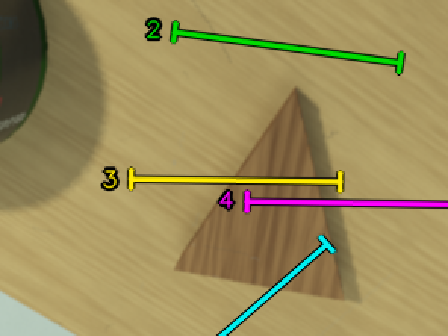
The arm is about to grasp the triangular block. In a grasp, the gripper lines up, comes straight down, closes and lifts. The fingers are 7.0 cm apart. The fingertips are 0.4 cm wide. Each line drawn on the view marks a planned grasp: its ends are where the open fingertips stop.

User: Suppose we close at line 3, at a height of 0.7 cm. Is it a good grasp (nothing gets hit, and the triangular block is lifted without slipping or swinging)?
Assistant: Yes.
